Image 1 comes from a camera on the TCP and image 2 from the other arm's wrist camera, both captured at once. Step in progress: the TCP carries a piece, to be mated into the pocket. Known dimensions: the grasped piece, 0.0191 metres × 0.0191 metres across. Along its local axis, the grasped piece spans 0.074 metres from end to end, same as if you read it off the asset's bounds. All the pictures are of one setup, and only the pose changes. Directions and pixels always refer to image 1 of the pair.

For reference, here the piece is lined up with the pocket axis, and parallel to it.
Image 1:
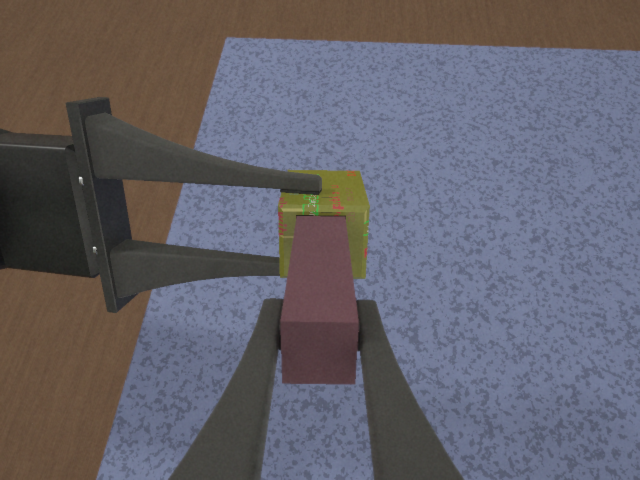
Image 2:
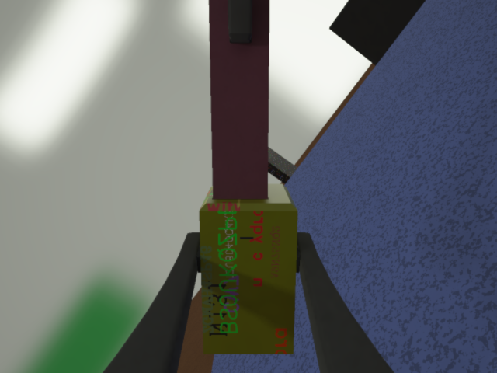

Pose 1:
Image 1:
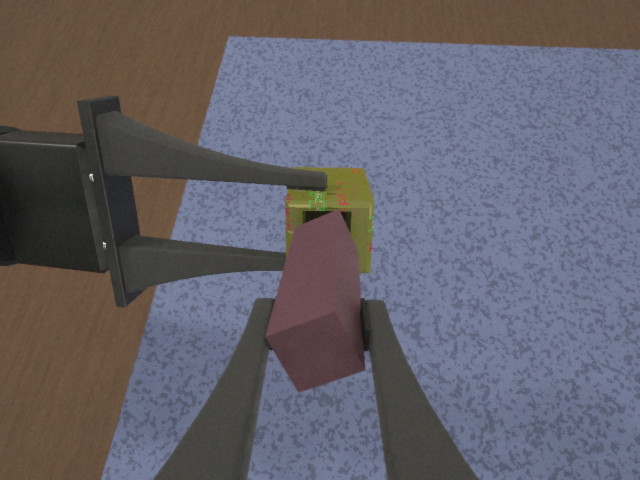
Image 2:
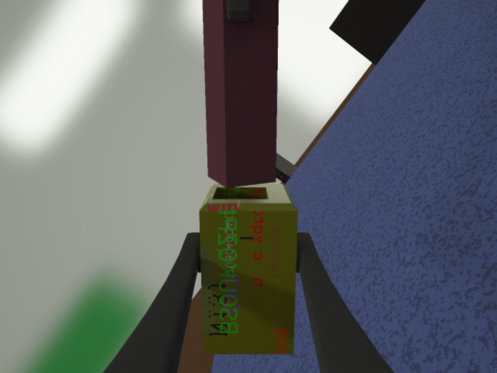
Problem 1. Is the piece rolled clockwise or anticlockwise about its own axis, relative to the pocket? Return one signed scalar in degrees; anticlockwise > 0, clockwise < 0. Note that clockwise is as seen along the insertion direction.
25
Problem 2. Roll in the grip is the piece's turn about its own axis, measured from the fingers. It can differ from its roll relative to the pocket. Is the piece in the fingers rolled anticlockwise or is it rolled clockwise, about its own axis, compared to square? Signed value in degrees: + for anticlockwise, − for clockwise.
25
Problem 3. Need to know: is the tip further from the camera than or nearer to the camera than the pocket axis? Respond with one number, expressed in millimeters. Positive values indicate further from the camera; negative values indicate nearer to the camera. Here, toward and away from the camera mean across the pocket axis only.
0

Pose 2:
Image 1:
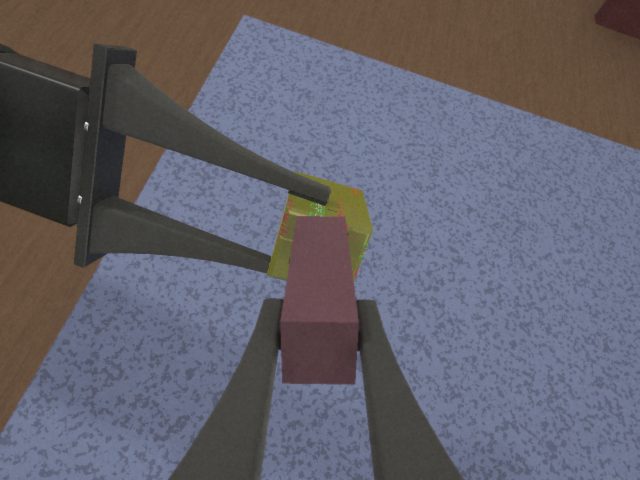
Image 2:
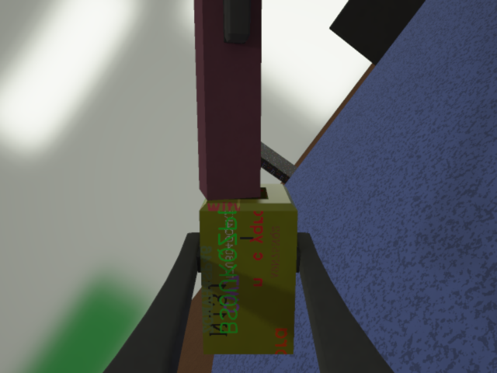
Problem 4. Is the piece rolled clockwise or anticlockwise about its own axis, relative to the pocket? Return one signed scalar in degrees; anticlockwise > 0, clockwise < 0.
16
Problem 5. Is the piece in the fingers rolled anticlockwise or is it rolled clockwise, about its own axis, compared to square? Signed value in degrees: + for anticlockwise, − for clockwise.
0
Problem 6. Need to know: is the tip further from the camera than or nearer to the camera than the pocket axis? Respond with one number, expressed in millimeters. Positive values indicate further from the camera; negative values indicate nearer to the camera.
-5

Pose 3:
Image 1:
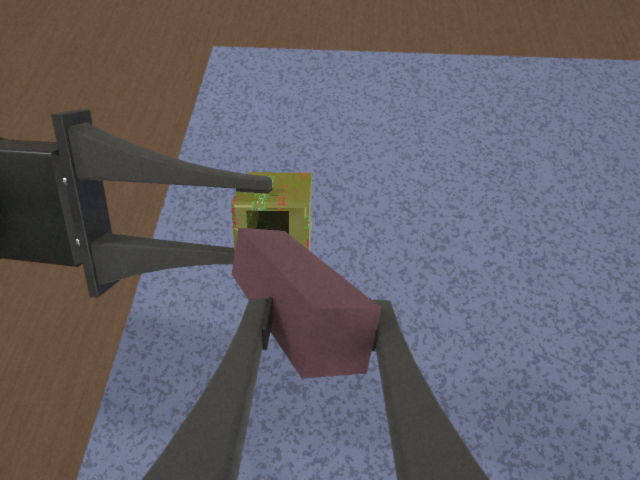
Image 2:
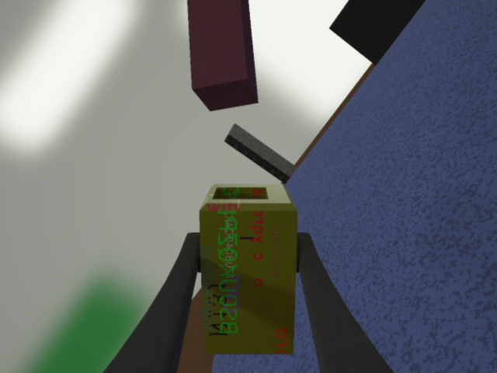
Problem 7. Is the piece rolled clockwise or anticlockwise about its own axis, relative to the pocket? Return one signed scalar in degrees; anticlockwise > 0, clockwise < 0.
-12
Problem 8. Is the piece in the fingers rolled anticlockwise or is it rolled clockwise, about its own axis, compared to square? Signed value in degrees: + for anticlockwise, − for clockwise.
-10
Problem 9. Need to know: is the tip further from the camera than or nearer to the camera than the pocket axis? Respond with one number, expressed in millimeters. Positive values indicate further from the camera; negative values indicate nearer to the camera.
-5

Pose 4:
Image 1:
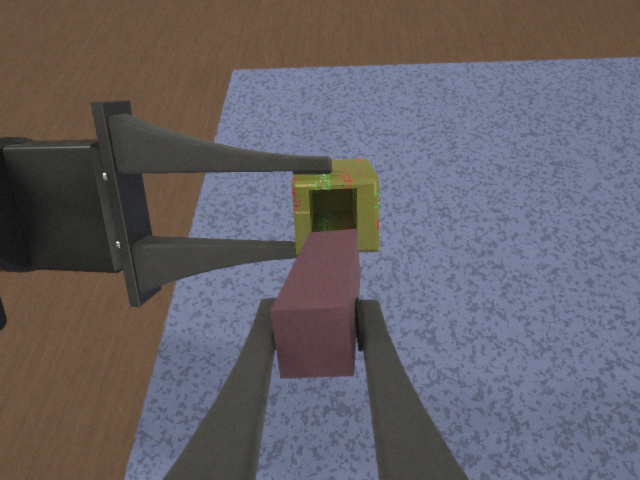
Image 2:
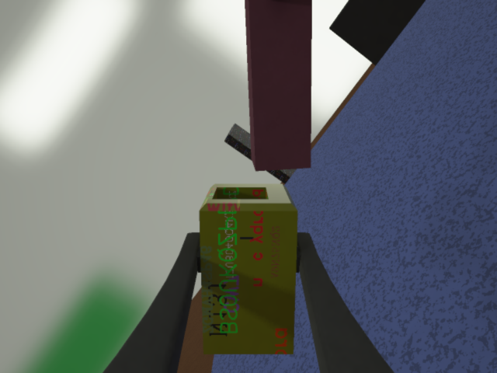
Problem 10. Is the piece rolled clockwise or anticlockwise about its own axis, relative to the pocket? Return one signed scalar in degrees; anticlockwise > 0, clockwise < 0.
4
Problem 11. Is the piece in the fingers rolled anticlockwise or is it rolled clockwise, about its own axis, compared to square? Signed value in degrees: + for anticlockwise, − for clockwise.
7
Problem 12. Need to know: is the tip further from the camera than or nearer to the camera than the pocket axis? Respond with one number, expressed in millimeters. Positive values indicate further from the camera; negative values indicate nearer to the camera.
14
